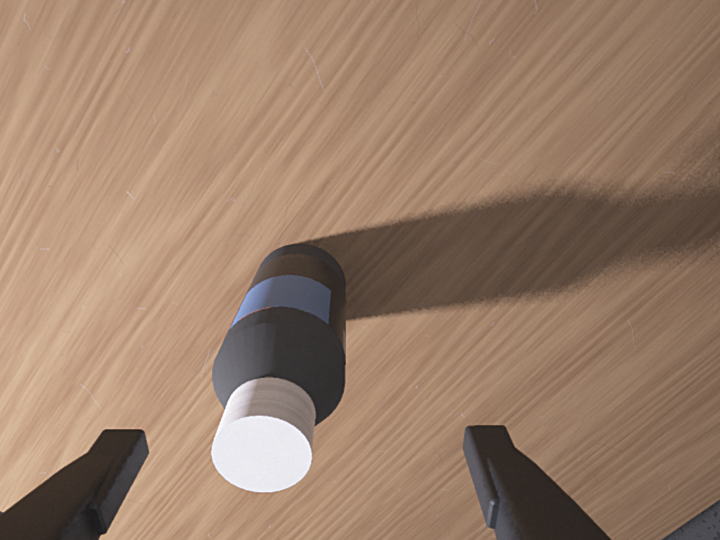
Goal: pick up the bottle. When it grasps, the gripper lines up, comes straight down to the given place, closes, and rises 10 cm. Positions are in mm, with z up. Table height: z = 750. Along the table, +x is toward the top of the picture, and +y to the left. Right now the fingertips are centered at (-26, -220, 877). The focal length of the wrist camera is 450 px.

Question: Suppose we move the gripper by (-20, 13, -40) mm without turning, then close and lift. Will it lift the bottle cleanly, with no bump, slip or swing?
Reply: Yes

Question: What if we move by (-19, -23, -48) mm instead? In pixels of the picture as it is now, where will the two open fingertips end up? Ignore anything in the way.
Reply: (277, 383) and (489, 381)

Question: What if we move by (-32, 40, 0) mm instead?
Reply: (19, 536) and (308, 531)

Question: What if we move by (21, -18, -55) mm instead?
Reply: (256, 271) and (482, 271)

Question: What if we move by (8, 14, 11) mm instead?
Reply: (52, 447) and (412, 443)
